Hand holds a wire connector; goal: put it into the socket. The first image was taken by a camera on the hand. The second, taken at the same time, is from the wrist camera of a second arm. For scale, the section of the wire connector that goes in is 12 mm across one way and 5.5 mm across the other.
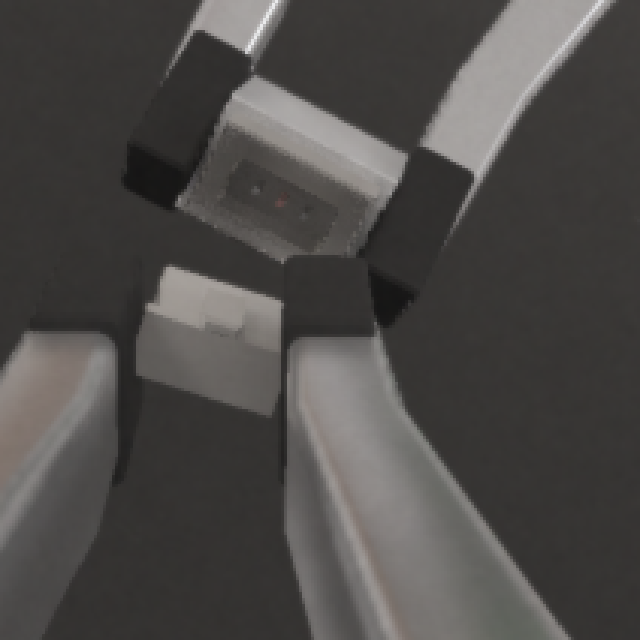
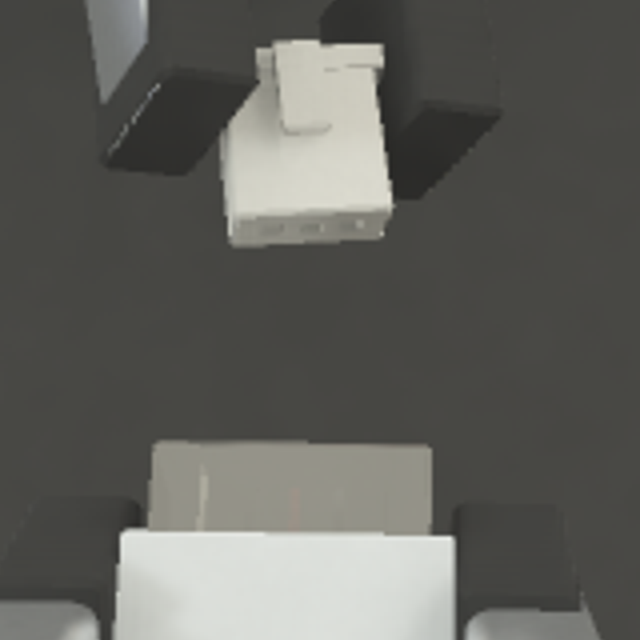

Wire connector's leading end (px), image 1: (216, 308)
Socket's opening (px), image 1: (277, 206)
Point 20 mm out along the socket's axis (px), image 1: (249, 249)
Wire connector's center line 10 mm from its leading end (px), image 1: (211, 346)
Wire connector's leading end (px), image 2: (311, 228)
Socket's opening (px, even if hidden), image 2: (296, 469)
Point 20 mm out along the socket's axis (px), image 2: (305, 205)
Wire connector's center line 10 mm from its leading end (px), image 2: (296, 113)
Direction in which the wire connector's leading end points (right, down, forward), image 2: [0.12, 0.90, -0.41]
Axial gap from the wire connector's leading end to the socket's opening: 21.2 mm
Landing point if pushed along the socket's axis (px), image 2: (301, 497)
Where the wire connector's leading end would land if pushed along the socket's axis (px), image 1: (250, 255)
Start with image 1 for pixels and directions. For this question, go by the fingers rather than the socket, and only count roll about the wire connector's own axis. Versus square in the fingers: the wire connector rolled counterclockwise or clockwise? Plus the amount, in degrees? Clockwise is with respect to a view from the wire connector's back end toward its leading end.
17.6 degrees clockwise
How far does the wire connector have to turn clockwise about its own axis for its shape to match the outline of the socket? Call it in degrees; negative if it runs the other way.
+8.4
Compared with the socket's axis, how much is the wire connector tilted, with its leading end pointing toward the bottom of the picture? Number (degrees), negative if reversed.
-4.2
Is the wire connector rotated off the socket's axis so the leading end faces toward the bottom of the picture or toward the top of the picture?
Up
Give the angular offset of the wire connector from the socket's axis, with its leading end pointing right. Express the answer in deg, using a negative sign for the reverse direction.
-7.1
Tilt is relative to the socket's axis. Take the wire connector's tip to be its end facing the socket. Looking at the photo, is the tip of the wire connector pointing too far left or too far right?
It's pointing too far left.
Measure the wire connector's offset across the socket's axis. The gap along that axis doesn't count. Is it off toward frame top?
No
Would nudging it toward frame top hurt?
No
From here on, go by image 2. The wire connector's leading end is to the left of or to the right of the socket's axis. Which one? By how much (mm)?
0.5 mm right
